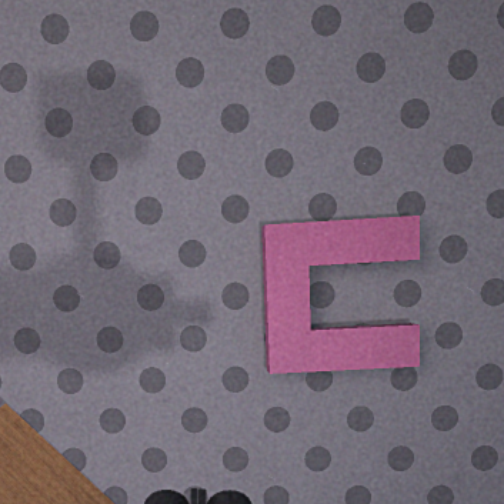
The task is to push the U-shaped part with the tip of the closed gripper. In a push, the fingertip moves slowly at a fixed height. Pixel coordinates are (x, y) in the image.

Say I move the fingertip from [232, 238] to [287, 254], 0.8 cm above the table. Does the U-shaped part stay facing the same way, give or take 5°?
No.
